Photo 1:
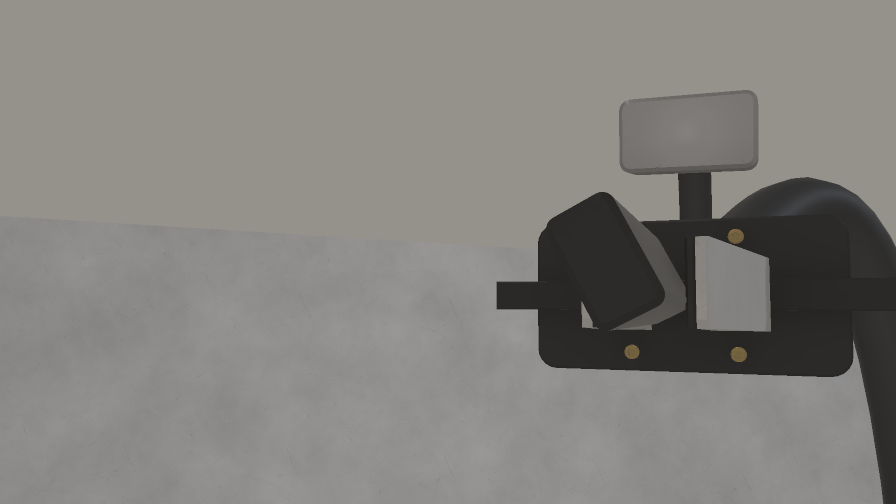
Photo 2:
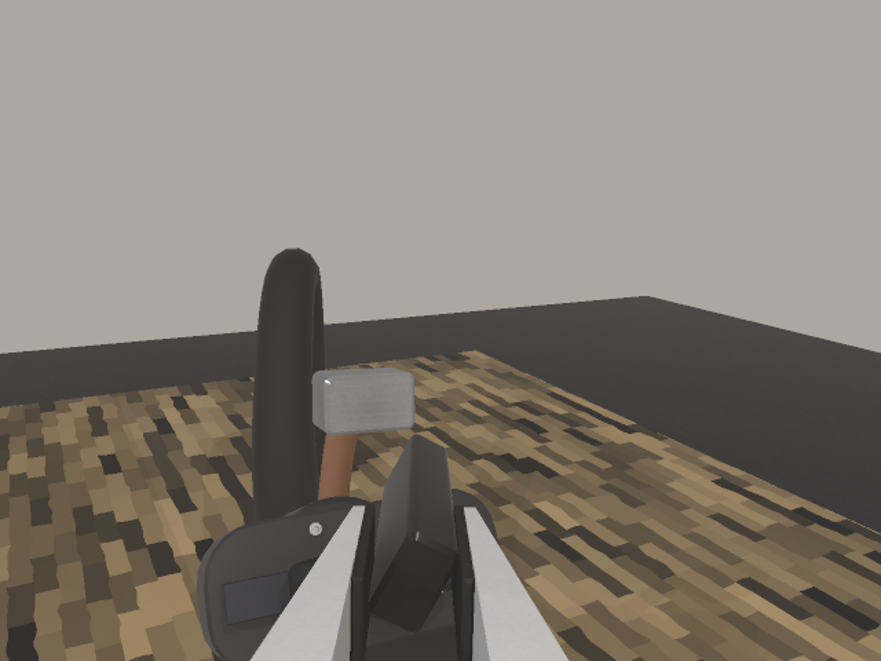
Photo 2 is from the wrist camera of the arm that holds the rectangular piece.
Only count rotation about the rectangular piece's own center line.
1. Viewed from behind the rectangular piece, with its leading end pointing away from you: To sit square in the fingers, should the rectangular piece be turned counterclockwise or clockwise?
Counterclockwise
